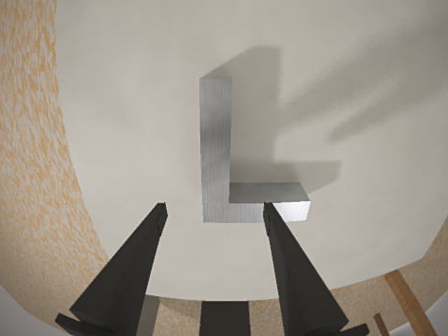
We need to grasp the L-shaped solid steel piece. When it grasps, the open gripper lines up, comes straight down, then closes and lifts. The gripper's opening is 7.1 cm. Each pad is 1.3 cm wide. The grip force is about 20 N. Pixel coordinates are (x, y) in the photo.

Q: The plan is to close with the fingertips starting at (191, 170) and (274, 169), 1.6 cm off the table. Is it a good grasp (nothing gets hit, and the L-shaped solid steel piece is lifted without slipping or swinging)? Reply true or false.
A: true
